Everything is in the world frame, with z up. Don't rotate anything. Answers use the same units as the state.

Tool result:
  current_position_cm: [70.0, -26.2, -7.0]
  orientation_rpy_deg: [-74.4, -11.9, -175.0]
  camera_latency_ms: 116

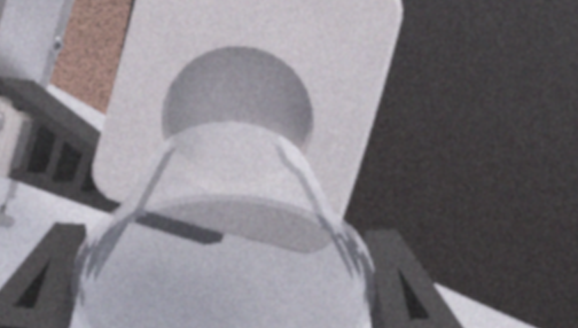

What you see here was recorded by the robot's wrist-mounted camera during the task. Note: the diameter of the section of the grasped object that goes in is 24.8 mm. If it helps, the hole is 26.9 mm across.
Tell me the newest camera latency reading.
116 ms

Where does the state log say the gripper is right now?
[70.0, -26.2, -7.0]

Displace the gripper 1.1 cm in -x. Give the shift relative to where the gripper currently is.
[-1.1, 0.0, 0.0]
